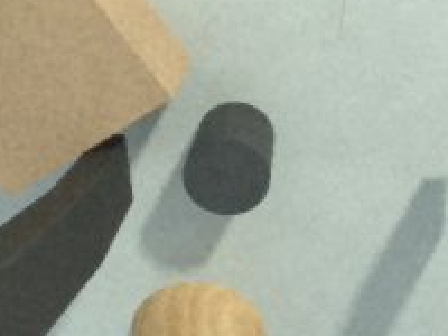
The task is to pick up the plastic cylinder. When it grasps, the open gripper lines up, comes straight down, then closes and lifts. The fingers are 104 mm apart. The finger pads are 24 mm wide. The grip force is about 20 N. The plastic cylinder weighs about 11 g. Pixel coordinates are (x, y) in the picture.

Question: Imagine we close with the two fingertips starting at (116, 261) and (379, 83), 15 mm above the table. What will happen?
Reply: It's held firmly, and lifts cleanly.
